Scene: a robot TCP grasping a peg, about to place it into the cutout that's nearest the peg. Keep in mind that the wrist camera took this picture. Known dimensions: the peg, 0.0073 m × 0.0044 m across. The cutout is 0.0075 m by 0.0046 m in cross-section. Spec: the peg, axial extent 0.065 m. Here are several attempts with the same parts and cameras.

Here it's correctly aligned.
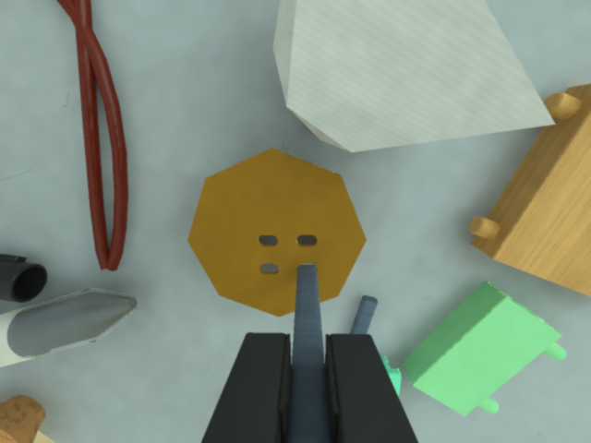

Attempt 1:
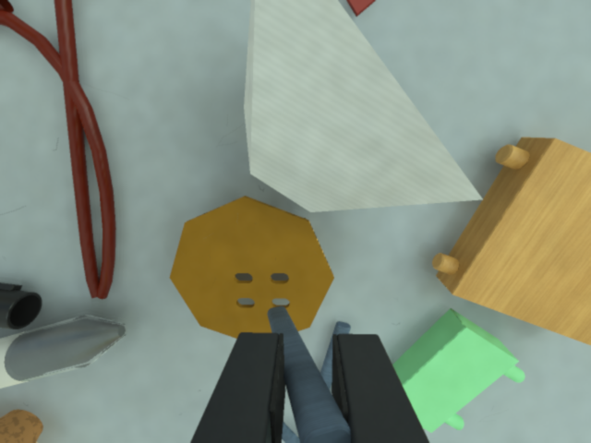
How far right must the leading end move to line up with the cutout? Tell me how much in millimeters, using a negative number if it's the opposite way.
0.8

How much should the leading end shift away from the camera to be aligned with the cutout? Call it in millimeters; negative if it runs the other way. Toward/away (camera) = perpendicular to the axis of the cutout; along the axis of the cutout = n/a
1.4

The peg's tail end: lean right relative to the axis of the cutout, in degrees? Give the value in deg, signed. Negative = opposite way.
8.9

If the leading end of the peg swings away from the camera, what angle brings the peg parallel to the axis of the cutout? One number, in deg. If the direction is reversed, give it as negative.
-23.8

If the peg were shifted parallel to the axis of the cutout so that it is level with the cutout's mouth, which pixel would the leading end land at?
[278, 300]
